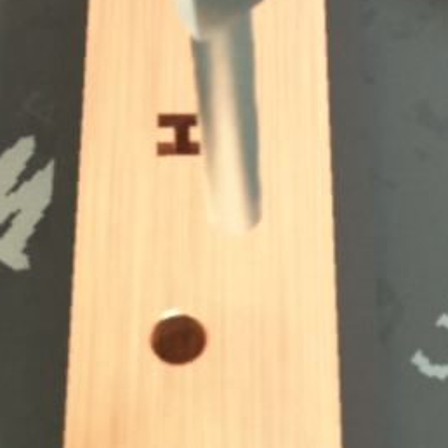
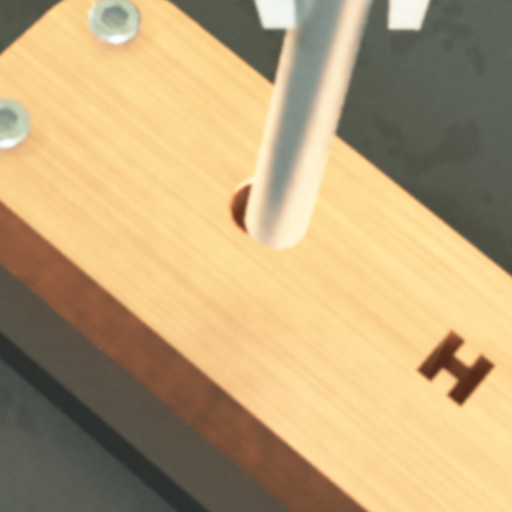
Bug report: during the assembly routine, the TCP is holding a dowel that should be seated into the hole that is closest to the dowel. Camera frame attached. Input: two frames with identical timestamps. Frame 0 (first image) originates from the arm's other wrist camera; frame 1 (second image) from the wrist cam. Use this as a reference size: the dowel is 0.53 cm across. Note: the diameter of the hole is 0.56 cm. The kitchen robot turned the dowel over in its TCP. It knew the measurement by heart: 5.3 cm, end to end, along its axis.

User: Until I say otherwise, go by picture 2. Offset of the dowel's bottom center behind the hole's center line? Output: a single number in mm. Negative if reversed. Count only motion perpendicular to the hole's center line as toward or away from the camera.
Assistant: -7.8

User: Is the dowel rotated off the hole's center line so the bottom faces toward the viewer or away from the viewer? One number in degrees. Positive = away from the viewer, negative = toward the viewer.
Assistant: -1
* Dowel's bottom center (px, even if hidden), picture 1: [235, 213]
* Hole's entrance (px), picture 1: [178, 338]
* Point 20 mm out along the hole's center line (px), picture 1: [166, 237]
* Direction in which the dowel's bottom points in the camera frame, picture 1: [0.00, 0.60, 0.80]
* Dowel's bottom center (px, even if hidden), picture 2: [276, 223]
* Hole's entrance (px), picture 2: [260, 207]
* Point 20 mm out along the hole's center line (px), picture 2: [281, 114]
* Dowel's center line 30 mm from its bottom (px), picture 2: [317, 59]
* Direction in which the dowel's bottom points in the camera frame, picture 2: [-0.18, 0.50, 0.85]
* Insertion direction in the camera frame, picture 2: [-0.18, 0.49, 0.85]
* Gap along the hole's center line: 15.1 mm
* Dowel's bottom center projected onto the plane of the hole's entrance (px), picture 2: [260, 287]
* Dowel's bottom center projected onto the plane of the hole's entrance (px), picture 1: [239, 289]

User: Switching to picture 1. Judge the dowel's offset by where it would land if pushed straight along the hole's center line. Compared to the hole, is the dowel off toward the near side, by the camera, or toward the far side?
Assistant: Toward the far side, 4.7 mm.

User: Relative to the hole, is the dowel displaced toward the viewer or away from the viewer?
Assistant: Away from the viewer

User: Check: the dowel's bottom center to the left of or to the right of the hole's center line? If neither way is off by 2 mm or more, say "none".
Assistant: Right

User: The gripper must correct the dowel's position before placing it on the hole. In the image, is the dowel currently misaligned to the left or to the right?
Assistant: To the right
